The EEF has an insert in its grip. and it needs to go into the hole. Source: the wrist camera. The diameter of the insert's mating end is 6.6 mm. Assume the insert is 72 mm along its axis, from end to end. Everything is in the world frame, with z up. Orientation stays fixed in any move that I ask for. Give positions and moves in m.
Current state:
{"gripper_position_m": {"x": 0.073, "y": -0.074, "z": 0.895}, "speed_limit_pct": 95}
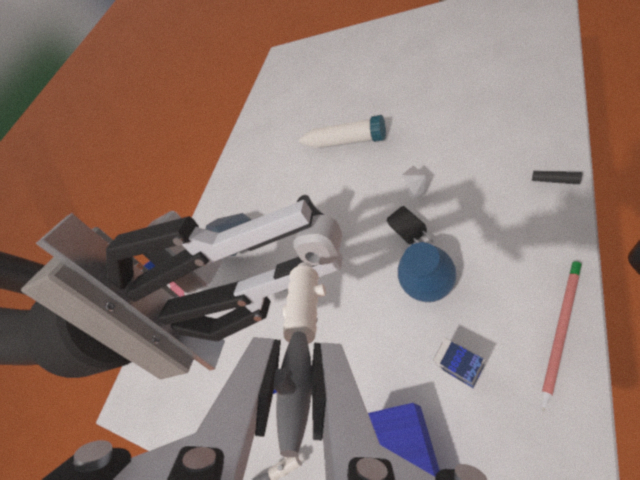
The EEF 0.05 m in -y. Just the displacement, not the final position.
{"x": 0.000, "y": -0.050, "z": 0.000}
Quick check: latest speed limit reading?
95%
